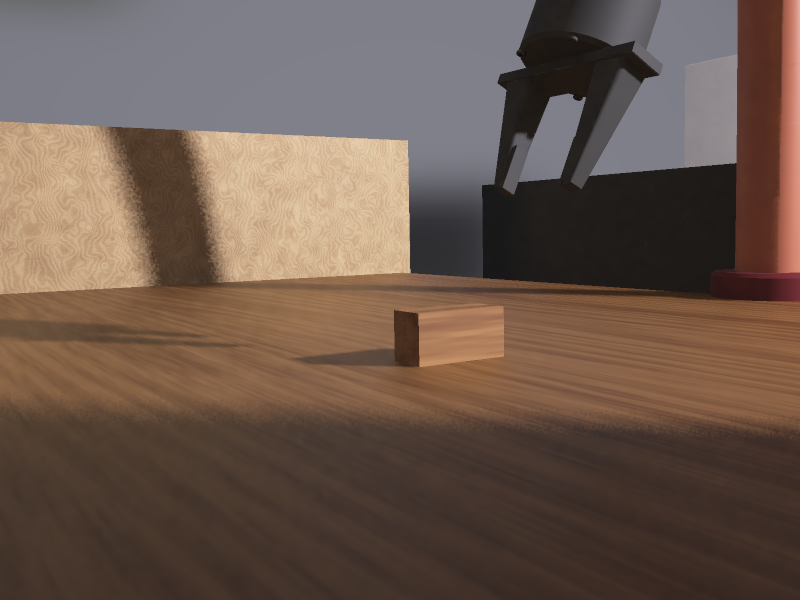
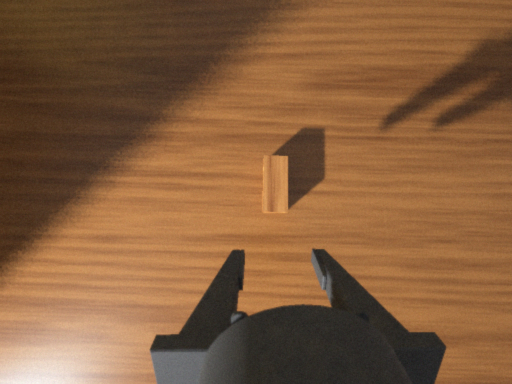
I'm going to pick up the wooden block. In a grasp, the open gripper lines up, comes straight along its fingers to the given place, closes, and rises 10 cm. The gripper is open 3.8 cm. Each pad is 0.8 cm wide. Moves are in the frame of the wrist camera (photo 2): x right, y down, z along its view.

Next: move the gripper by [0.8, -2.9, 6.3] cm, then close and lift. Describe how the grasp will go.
It's held firmly, and lifts cleanly.

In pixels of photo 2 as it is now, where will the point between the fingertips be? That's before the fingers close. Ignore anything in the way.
[280, 200]

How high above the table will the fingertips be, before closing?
1.7 cm

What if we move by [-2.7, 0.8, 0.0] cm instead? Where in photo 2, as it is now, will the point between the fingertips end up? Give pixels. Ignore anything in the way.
[231, 269]

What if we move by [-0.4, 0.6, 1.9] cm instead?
[268, 256]

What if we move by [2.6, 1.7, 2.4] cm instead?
[313, 270]

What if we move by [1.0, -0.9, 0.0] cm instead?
[295, 238]

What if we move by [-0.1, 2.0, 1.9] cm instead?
[273, 277]

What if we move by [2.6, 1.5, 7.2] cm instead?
[300, 250]

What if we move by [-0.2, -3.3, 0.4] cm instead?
[274, 196]

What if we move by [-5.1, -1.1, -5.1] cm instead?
[148, 263]
